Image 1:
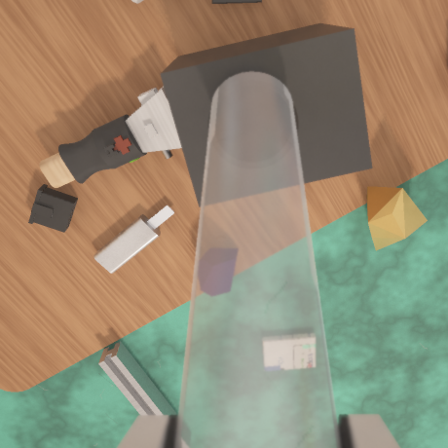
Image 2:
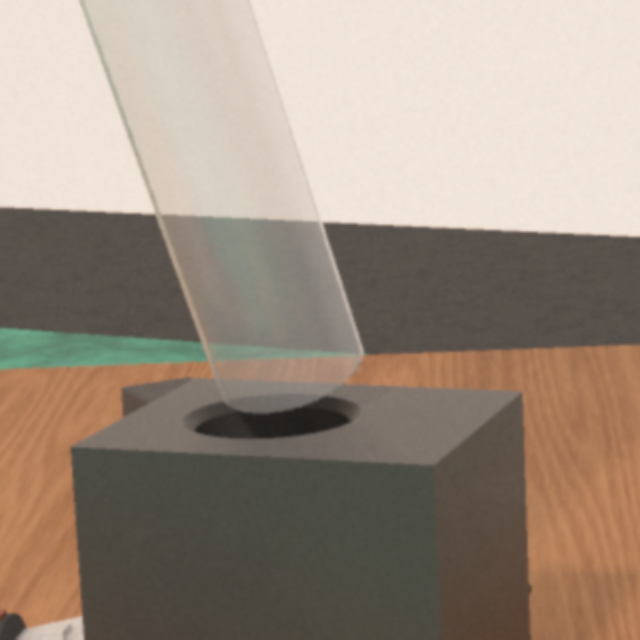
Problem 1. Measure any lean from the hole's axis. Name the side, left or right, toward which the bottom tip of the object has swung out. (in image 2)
right

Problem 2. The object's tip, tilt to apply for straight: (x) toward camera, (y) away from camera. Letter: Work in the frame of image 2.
x

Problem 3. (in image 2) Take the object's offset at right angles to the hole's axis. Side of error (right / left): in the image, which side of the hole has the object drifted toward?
Right

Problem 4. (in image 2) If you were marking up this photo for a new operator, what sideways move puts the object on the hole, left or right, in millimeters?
Left, 4 mm

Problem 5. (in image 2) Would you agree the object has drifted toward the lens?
No

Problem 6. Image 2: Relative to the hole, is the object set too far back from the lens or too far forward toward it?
Too far back from the lens, 7 mm.
